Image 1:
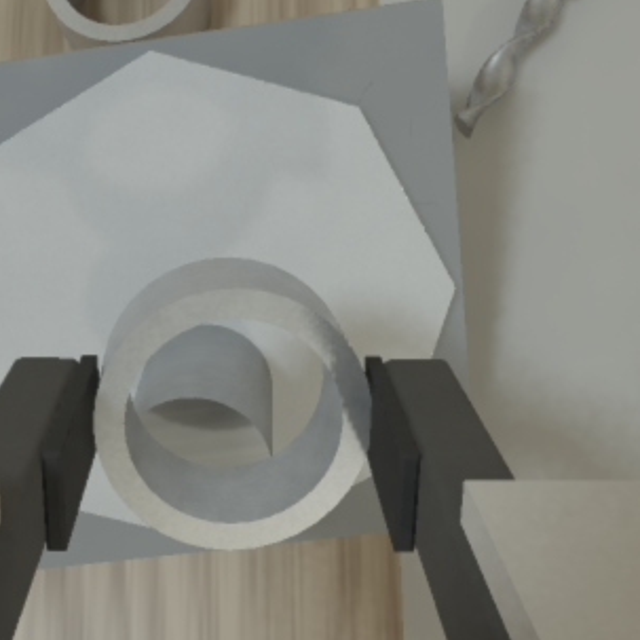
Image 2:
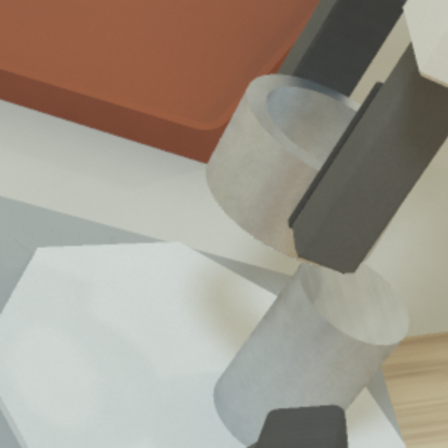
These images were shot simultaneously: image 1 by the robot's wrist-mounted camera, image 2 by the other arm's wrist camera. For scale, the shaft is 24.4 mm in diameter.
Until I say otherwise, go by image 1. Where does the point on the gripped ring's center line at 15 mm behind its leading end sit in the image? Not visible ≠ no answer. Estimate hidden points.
(232, 416)

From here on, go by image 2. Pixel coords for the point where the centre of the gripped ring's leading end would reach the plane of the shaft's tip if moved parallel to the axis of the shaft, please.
(265, 244)

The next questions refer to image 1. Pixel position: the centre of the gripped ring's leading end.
(226, 378)

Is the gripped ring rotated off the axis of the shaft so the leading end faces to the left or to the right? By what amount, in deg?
Left, 5 degrees

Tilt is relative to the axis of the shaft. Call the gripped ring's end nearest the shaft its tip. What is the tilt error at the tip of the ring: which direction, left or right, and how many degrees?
Left, 5°

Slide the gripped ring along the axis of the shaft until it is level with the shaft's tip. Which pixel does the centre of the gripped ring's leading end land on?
(229, 354)

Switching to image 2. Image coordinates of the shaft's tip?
(355, 297)

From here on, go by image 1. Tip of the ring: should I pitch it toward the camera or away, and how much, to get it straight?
Toward, 3°

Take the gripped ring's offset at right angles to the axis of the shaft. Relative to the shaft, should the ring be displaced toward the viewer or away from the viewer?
Away from the viewer

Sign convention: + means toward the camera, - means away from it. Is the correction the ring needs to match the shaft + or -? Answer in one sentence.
The correction is -.

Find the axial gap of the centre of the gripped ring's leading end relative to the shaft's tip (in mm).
9.8 mm

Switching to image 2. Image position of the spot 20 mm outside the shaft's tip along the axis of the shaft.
(409, 224)

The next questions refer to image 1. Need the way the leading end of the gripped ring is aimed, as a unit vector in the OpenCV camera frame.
[-0.06, -0.31, 0.95]

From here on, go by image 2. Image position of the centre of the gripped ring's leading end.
(290, 208)

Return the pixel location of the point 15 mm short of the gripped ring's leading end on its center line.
(326, 144)

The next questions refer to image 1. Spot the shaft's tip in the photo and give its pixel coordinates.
(193, 470)

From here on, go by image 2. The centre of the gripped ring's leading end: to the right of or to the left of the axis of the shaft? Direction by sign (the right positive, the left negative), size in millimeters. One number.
-19.7
